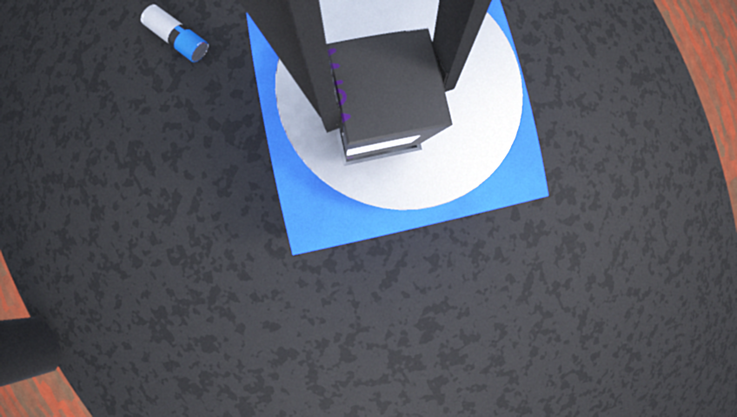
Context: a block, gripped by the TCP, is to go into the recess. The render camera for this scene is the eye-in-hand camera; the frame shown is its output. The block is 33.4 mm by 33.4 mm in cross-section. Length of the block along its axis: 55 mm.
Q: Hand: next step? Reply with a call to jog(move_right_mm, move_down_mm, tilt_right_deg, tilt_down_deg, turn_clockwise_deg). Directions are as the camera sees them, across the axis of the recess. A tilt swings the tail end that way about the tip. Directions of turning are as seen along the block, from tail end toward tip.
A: jog(0.0, 0.1, 1, 0, 0)
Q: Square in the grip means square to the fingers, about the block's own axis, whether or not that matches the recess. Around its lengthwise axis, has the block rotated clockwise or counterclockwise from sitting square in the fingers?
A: clockwise
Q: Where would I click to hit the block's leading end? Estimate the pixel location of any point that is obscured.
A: [375, 115]
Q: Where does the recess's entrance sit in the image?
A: [374, 118]
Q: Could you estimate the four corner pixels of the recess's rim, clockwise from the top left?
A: [331, 91], [402, 77], [418, 147], [346, 161]
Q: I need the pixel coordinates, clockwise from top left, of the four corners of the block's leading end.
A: [333, 89], [402, 76], [417, 143], [348, 157]
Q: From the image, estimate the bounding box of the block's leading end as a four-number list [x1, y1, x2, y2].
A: [333, 76, 417, 157]
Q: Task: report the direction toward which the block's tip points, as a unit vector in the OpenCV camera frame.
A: [-0.07, -0.06, 1.00]
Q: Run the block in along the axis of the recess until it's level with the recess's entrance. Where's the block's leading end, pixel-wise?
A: [374, 118]
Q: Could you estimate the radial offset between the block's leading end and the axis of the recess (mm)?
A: 0 mm
